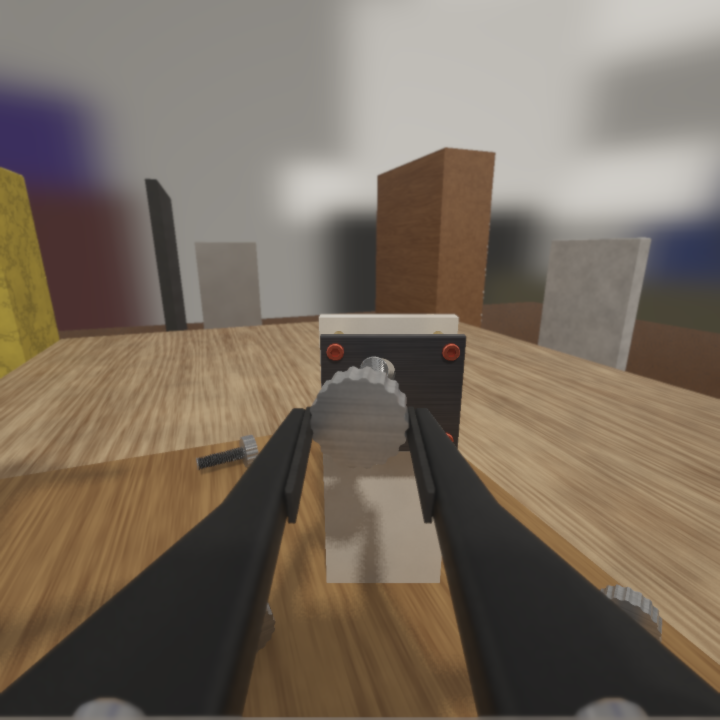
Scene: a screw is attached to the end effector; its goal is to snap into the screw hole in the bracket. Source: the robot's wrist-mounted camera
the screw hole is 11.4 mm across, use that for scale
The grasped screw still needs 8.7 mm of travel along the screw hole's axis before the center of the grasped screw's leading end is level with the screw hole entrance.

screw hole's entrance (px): [379, 373]
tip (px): [374, 369]
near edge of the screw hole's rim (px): [377, 358]
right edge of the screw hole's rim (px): [395, 371]
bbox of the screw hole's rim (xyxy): [364, 358, 395, 387]
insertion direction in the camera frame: [0.00, -0.28, 0.96]
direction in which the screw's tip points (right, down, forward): [0.13, -0.29, 0.95]
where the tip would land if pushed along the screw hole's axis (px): [373, 362]
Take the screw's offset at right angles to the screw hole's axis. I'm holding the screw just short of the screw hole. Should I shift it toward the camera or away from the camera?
I should shift it away from the camera.
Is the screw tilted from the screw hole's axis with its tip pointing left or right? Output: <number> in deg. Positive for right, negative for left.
7
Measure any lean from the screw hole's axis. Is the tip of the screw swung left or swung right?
It's swung right.
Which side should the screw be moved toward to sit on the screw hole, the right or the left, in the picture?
right
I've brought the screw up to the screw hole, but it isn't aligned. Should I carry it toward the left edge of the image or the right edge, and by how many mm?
The right edge, 1.7 mm
